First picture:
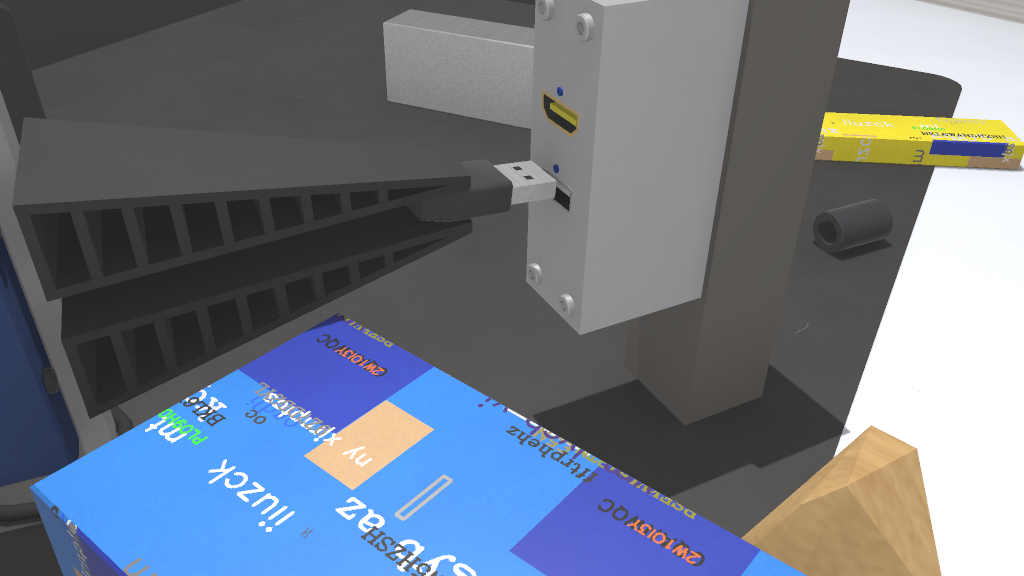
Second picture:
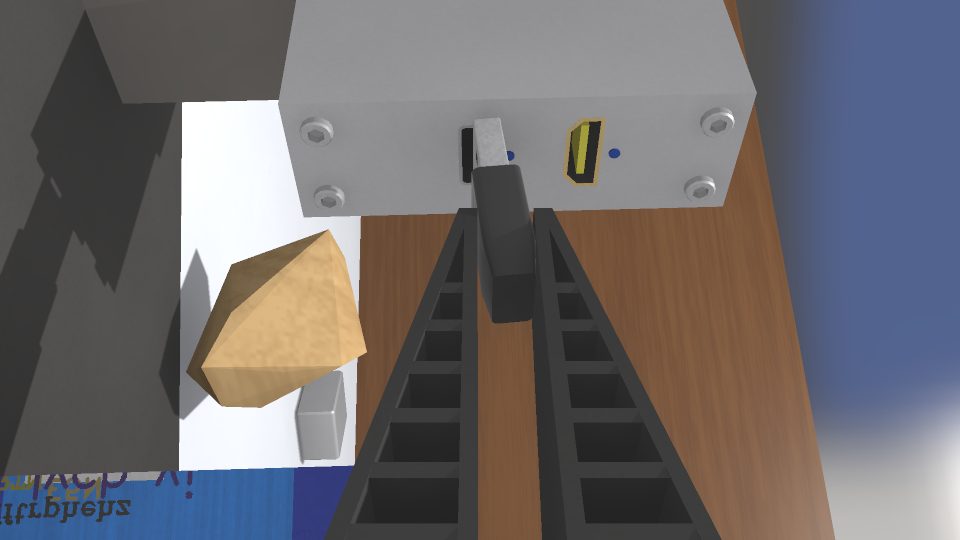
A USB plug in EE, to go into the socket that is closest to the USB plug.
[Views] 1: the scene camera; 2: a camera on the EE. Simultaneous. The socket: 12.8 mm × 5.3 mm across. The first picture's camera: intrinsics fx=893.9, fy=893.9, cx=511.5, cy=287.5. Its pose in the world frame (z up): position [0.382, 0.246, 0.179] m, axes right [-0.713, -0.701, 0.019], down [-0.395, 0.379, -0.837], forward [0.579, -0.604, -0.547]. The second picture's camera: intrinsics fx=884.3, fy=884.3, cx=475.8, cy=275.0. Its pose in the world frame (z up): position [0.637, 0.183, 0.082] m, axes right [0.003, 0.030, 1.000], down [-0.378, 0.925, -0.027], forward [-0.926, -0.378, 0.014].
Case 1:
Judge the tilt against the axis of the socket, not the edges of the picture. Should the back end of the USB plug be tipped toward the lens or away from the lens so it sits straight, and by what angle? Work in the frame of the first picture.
Away from the lens, 3°

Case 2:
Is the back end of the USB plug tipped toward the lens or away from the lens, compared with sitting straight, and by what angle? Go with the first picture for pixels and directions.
Toward the lens, 3°

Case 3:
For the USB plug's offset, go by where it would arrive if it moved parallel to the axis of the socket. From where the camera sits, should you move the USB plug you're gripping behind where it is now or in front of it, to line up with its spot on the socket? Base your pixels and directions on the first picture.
In front

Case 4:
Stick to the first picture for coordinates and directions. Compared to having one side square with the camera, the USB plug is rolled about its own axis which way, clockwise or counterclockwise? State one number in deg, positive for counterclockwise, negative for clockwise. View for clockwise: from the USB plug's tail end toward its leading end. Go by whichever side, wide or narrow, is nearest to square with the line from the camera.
-28

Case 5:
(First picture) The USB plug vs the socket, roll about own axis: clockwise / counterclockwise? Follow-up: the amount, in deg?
0 degrees

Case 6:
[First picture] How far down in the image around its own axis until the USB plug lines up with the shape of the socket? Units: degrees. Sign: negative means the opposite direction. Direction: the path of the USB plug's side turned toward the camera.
0

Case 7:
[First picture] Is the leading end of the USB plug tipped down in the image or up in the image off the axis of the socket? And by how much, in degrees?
4 degrees down

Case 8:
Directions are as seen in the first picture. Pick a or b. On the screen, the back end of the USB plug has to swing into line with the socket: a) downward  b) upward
a
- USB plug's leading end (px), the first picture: [543, 178]
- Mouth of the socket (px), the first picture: [555, 189]
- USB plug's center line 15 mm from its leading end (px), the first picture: [486, 187]
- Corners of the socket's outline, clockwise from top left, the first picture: [542, 168], [570, 191], [569, 211], [541, 188]
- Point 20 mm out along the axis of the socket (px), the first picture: [478, 207]
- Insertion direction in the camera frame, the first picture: [0.88, -0.24, 0.40]
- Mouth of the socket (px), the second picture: [477, 156]
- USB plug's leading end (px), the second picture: [486, 144]
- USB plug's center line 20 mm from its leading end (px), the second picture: [501, 232]
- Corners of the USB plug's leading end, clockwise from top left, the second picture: [472, 118], [500, 116], [498, 169], [472, 171]
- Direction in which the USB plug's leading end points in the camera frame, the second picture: [-0.11, -0.77, 0.63]
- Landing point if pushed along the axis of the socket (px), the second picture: [485, 139]
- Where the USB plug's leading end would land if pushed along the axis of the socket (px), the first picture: [548, 177]

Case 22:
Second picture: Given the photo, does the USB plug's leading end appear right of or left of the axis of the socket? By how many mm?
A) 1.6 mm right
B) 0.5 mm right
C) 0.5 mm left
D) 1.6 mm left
A

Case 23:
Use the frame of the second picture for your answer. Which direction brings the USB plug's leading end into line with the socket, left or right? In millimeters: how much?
1.6 mm left

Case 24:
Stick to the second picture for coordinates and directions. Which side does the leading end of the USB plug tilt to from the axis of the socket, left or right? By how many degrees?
5 degrees left

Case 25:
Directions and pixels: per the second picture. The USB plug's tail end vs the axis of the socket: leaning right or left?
Right
